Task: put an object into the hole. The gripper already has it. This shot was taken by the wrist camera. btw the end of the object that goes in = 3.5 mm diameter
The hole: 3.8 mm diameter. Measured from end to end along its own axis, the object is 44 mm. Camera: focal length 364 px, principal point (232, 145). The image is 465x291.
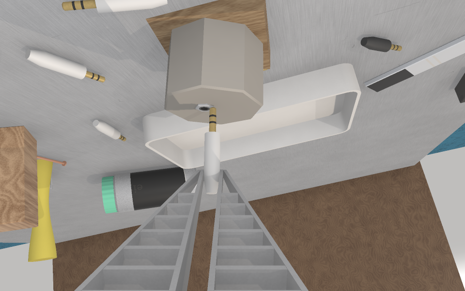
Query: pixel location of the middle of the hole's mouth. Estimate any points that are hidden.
(204, 108)
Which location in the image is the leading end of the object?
(212, 108)
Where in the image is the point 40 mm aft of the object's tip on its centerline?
(211, 185)
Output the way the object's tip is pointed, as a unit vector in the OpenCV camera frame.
[0.00, -0.96, 0.30]
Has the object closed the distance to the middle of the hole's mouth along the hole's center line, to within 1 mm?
yes
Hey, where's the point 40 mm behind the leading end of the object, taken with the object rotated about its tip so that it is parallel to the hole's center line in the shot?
(210, 186)
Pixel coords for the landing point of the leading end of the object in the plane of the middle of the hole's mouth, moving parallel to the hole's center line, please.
(212, 107)
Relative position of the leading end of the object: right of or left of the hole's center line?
right
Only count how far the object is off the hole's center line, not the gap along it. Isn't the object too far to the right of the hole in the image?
Yes
